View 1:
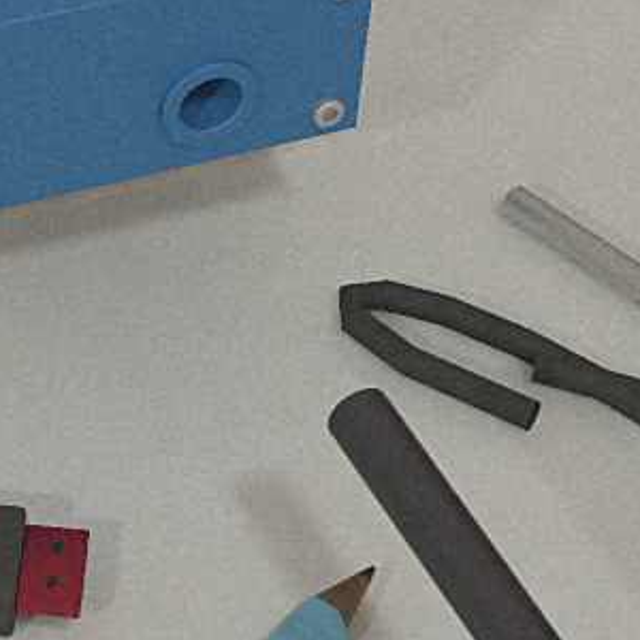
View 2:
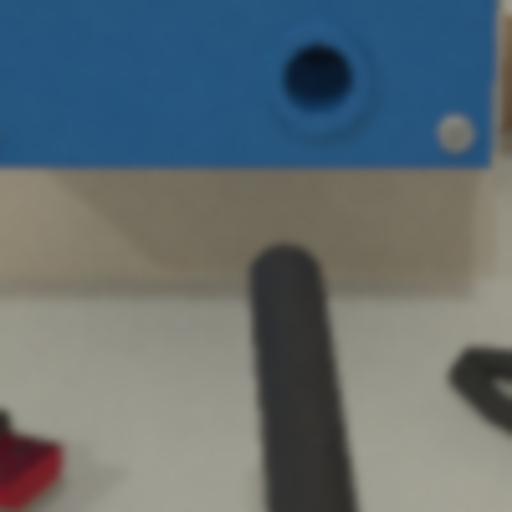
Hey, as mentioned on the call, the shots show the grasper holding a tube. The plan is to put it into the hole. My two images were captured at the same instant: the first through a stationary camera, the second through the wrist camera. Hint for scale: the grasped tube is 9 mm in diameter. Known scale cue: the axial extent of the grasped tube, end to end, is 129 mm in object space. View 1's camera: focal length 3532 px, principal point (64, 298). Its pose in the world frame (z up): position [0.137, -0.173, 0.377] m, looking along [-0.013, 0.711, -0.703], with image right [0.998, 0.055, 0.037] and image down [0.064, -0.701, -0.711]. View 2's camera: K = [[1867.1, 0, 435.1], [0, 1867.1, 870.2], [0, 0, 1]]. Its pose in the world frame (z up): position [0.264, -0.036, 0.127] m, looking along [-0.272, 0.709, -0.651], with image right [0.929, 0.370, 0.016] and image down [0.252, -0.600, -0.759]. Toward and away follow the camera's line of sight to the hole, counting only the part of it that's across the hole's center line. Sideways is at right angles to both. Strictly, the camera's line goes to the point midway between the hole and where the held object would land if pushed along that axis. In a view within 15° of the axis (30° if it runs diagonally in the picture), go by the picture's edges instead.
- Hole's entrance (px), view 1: (211, 105)
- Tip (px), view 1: (357, 413)
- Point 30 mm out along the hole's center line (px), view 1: (294, 242)
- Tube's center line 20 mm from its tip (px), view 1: (430, 516)
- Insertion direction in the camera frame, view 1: [-0.35, -0.67, 0.66]
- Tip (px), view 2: (285, 280)
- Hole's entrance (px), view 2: (318, 81)
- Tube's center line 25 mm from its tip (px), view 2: (296, 376)
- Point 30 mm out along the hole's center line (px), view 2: (315, 158)
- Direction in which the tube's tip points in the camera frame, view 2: [-0.11, -0.65, 0.76]
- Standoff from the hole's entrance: 60 mm
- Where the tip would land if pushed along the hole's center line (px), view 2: (296, 107)
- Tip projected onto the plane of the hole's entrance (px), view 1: (189, 128)
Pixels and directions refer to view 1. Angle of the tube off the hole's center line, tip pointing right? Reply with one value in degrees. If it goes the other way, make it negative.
-4
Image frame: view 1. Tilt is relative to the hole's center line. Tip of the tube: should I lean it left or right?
Right.
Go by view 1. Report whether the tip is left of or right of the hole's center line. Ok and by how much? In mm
4 mm left
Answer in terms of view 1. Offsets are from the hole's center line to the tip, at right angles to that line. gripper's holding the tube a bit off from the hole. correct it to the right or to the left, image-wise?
to the right
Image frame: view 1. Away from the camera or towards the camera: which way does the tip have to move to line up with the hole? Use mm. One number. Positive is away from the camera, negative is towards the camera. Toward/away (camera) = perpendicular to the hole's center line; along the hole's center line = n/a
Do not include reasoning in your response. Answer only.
-2
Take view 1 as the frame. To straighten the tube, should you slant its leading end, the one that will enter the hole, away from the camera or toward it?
away
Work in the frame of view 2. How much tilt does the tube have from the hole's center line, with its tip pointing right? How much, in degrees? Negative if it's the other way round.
-4
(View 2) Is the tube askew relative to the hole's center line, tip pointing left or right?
Left
